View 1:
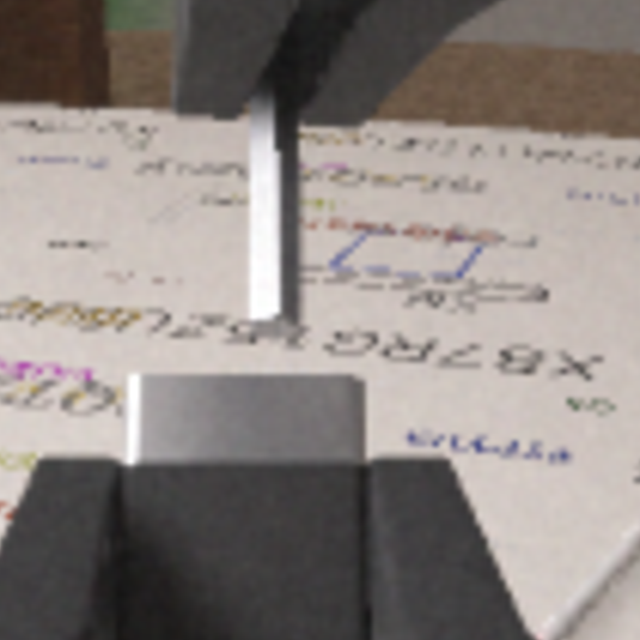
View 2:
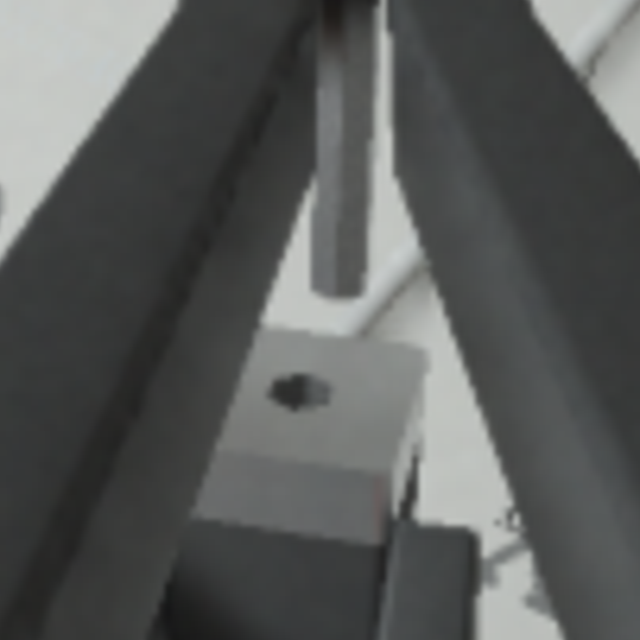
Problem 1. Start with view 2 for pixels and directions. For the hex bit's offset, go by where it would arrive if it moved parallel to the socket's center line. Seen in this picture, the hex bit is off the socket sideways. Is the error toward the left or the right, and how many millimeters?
Toward the right, 2.8 mm
